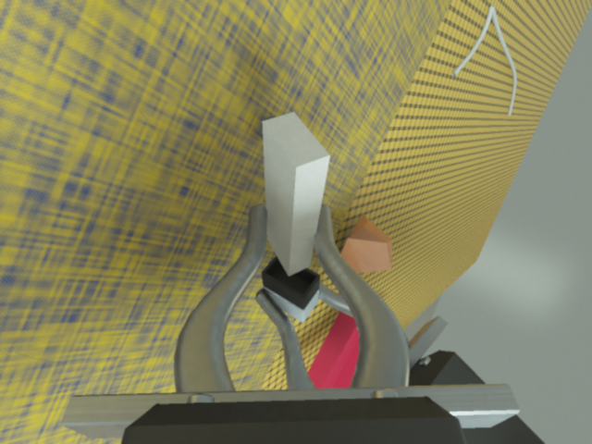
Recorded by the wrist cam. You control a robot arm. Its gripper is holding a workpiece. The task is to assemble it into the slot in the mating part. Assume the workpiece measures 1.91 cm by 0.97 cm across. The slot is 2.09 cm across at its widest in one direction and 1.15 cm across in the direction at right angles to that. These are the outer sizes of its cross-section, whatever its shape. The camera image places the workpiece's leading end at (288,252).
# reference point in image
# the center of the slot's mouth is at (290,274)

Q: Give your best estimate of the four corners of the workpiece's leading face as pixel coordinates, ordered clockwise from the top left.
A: (267,239), (287,230), (310,266), (288,276)
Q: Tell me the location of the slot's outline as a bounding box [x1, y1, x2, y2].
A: [264, 255, 316, 295]
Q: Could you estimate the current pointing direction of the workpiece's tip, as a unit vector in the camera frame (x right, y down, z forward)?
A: [-0.05, 0.57, 0.82]
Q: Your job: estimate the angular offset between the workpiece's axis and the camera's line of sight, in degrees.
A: 30°
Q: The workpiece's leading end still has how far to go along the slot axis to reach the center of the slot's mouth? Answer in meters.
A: 0.0188 m
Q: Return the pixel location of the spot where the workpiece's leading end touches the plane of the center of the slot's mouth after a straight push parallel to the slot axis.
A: (288,277)
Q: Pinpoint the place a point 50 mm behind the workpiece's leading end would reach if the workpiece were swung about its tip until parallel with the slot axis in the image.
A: (285,150)
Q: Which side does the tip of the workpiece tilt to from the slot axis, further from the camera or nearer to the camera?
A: Further
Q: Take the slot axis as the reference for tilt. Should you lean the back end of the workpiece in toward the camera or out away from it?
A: away
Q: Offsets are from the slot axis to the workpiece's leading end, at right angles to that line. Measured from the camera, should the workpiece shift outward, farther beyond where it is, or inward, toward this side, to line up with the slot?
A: Outward
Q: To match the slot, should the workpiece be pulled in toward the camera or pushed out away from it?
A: Pushed out
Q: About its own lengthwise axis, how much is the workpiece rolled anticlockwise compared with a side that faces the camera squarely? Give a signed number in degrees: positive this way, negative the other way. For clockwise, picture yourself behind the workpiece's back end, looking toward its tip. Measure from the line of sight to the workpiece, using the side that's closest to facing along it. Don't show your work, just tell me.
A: 31
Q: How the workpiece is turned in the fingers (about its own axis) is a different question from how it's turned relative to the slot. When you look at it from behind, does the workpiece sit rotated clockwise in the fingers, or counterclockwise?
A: counterclockwise
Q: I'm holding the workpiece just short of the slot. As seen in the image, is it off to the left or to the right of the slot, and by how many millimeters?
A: To the left, 0.9 mm
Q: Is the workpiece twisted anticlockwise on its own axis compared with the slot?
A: No
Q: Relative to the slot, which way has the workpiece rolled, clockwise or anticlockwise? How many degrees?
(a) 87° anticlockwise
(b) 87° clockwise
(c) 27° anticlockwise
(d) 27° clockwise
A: d
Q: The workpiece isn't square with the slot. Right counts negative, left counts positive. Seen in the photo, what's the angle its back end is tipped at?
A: -2°
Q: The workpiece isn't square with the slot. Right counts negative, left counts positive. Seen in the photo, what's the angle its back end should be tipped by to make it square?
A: 2°
